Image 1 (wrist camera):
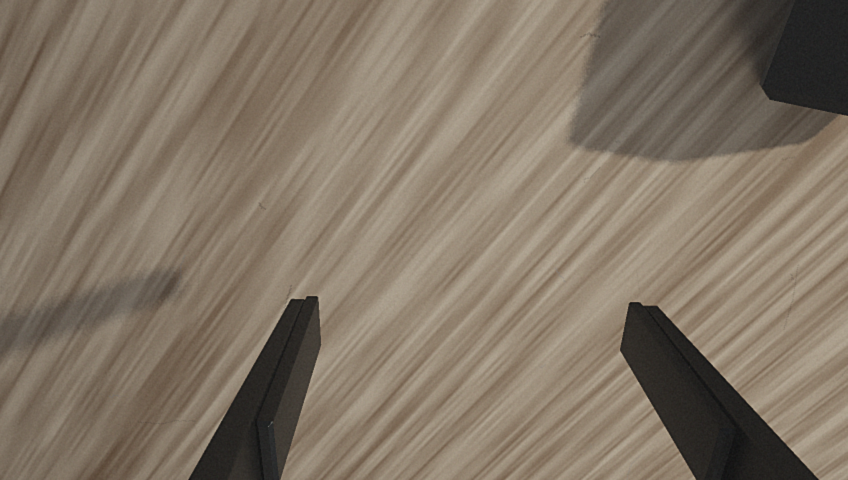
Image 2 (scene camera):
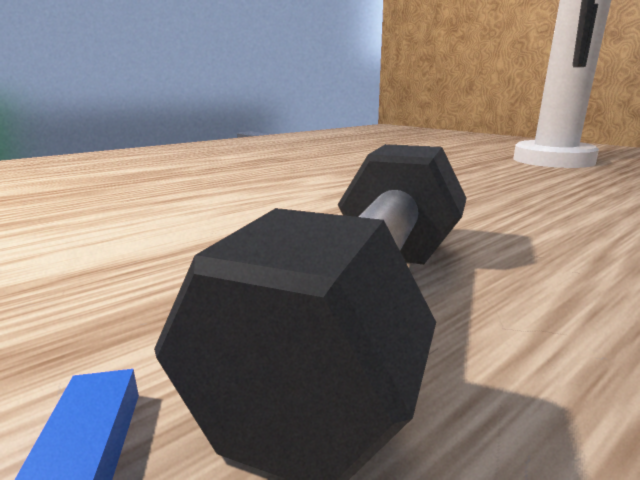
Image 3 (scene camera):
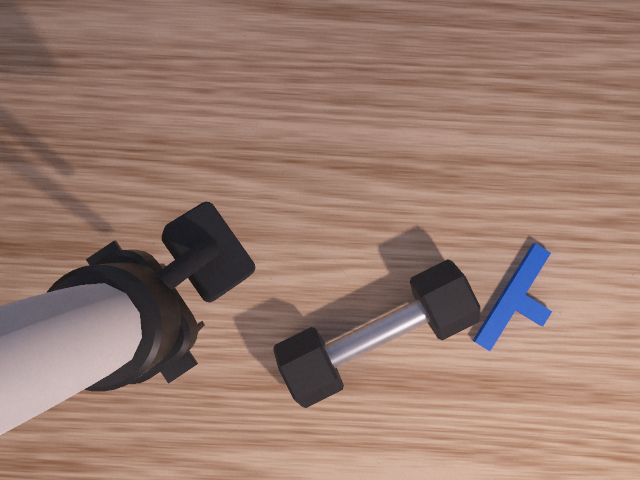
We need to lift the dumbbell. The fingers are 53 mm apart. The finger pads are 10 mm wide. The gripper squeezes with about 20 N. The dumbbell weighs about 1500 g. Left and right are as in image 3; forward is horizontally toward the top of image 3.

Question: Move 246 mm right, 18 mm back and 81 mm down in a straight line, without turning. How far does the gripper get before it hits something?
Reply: About 217 mm
